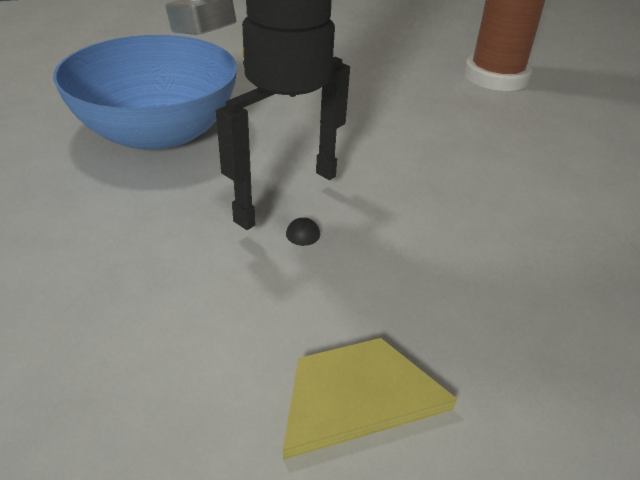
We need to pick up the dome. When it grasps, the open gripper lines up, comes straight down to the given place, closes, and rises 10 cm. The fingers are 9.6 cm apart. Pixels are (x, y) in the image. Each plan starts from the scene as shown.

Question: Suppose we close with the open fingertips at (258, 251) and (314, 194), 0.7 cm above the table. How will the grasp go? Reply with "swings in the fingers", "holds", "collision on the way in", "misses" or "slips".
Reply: slips

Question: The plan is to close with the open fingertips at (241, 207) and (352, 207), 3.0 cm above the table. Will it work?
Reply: No
